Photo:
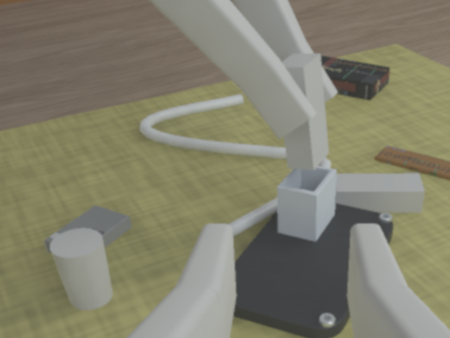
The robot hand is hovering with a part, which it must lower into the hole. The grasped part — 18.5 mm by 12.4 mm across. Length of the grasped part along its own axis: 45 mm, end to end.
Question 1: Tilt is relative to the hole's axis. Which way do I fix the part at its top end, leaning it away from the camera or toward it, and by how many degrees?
Toward the camera, 3.7°

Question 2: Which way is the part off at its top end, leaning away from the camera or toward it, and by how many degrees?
Away from the camera, 3.7°

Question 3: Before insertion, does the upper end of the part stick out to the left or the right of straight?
left

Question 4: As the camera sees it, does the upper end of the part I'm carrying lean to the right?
No

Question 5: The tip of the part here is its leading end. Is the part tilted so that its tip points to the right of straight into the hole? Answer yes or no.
yes
